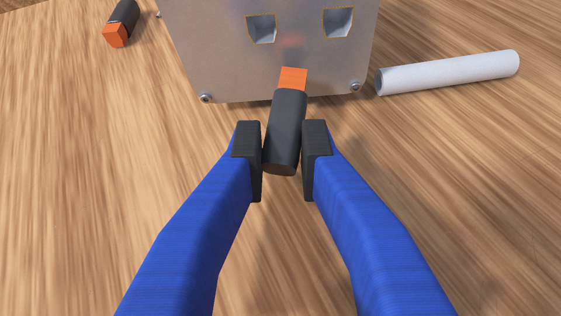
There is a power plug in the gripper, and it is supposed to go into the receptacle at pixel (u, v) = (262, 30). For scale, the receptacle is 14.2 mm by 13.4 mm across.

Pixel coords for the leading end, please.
(294, 76)
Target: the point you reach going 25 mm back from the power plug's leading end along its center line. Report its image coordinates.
(287, 117)
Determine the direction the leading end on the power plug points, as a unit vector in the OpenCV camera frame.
[0.15, -0.91, 0.39]
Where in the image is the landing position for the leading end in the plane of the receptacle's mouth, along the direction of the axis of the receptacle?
(294, 66)
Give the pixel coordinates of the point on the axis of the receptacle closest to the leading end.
(261, 39)
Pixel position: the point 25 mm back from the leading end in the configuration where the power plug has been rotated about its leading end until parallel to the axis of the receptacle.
(296, 111)
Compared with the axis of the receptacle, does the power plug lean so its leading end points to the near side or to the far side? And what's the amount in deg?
13.0° to the near side
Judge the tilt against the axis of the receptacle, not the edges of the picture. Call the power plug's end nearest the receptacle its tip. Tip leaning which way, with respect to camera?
Toward the camera.
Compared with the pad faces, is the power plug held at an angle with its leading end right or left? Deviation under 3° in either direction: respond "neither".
Right
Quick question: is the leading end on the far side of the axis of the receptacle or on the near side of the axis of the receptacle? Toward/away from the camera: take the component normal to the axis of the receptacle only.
Far side
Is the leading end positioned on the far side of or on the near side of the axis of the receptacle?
Far side
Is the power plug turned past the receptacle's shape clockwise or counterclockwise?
clockwise
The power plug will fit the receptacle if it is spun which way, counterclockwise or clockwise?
counterclockwise
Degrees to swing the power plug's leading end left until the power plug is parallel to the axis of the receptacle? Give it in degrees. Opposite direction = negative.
9.8
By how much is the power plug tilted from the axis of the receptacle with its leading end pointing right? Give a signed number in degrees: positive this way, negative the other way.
9.8
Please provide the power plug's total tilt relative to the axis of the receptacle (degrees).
16.2
